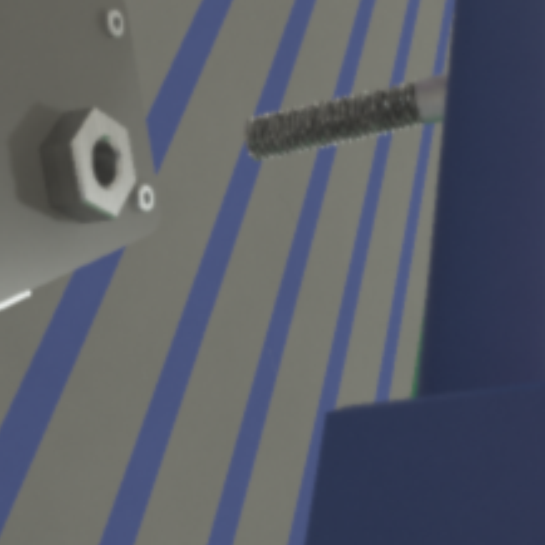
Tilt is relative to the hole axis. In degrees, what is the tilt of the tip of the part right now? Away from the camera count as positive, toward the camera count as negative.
-3°

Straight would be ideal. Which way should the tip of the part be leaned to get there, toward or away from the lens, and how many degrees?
Away from the lens, 3°

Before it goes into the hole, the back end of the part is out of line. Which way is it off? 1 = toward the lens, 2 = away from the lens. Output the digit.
2

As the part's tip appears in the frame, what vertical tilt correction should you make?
Tip tilted up

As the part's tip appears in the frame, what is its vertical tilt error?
Tip tilted down

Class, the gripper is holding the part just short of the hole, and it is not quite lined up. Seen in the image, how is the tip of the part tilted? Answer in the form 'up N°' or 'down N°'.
down 4°
